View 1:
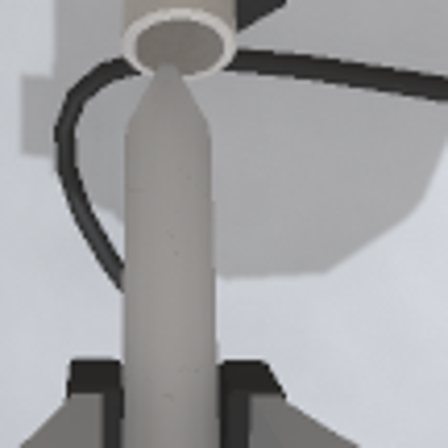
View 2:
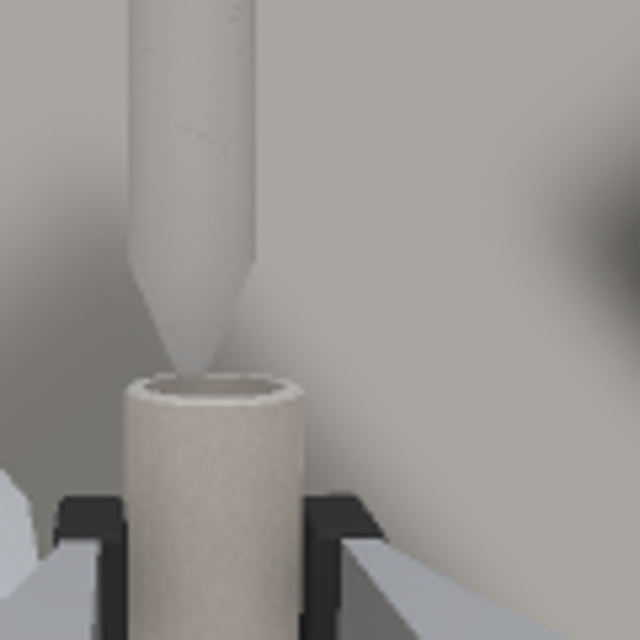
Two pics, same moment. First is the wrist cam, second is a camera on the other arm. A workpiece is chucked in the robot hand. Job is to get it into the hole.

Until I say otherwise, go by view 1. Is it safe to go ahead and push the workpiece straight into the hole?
No. Shift the workpiece 1.8 mm right and 4.2 mm to the near side. Then guide it straight in.
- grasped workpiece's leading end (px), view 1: (167, 70)
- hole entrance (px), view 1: (179, 48)
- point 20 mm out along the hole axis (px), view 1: (181, 169)
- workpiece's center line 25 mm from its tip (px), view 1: (168, 223)
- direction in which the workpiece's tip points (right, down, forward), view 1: [0.00, -0.84, 0.54]
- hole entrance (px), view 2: (214, 386)
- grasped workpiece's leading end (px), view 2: (191, 373)
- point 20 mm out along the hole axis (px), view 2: (215, 165)
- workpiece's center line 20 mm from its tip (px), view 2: (191, 159)
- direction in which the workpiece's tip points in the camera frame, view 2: [0.00, 1.00, 0.07]
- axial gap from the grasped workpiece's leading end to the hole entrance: 0.6 mm
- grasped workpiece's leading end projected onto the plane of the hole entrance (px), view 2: (191, 379)
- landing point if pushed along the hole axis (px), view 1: (167, 67)
